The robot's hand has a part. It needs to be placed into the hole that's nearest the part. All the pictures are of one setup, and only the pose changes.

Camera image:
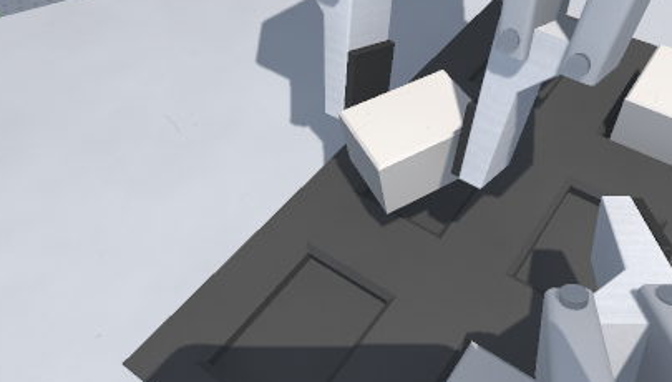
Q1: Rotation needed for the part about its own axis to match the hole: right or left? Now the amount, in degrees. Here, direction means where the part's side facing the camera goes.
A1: right, 26°
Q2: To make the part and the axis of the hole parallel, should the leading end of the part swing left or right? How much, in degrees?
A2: 0°
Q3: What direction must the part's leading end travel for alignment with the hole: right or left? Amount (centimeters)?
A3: right, 0.48 cm
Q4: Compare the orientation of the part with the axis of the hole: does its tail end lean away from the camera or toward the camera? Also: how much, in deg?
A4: 0°
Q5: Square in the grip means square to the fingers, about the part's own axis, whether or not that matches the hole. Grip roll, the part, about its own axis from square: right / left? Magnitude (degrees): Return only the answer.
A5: left, 26°
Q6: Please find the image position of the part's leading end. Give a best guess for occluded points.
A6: (417, 163)
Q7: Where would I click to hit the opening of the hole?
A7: (433, 169)

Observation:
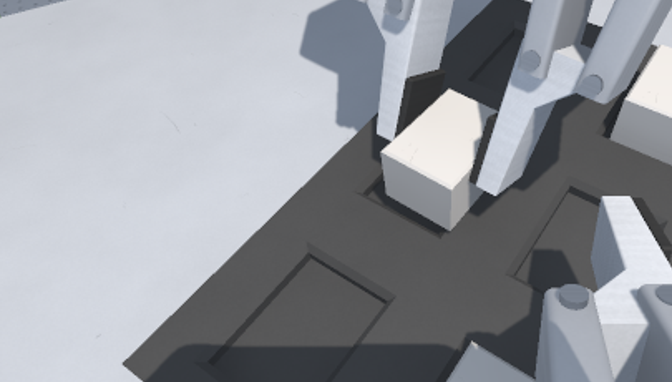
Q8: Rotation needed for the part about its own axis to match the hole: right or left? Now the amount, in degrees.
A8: right, 2°
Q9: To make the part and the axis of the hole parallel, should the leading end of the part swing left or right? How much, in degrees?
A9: right, 1°
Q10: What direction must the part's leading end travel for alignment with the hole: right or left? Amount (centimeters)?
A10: left, 0.49 cm
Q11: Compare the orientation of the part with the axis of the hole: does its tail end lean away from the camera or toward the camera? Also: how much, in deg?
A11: away, 2°
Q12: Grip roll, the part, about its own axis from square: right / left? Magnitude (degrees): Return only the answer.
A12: 0°
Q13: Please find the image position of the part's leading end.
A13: (448, 179)
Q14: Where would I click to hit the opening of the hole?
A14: (433, 169)

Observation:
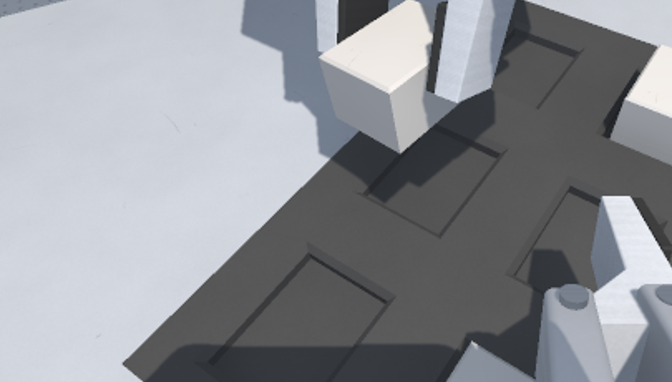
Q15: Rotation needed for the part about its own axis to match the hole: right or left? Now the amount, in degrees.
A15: right, 6°
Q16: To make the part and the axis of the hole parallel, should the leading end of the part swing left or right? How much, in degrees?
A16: left, 2°
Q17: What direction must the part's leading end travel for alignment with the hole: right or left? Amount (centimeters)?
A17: right, 0.58 cm
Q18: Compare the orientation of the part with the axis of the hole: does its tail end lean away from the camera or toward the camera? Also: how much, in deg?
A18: away, 4°
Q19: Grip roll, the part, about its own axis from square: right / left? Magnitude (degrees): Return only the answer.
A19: left, 6°
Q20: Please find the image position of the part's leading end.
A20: (409, 104)
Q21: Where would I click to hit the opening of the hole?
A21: (433, 169)
